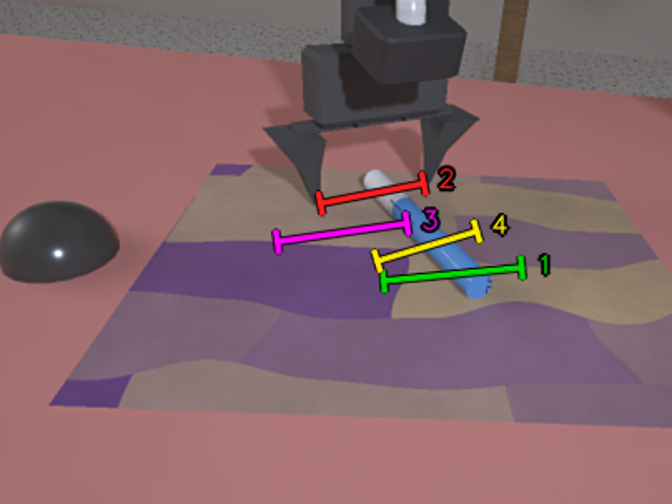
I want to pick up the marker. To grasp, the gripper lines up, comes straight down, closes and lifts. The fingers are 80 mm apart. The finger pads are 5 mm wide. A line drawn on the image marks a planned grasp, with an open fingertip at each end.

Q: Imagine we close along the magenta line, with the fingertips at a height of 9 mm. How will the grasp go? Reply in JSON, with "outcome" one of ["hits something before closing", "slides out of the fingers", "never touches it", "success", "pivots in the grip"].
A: {"outcome": "hits something before closing"}
